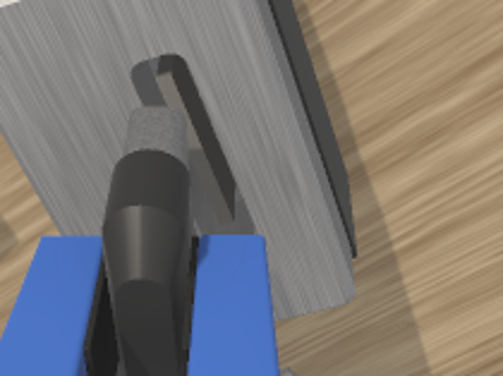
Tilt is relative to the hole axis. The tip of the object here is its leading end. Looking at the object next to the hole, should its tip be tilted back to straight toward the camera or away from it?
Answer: Its tip should be tilted back away from the camera.
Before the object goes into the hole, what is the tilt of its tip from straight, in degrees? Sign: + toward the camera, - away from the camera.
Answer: +1.7°
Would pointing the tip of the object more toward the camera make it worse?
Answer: Yes
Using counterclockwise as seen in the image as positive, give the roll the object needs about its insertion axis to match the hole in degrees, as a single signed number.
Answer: 17.8
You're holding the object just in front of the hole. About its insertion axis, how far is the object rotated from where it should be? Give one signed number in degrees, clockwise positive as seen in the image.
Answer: +17.8°
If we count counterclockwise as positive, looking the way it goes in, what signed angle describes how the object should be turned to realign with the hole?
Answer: 17.8°
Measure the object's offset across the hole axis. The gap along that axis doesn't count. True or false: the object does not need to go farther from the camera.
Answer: True
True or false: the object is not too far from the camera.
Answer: False
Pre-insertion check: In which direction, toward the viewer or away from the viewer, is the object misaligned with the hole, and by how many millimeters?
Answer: Away from the viewer, 6.0 mm
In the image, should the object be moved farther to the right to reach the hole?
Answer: Yes
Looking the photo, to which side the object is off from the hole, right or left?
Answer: Left
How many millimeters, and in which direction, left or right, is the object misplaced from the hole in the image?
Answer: 3.8 mm, left
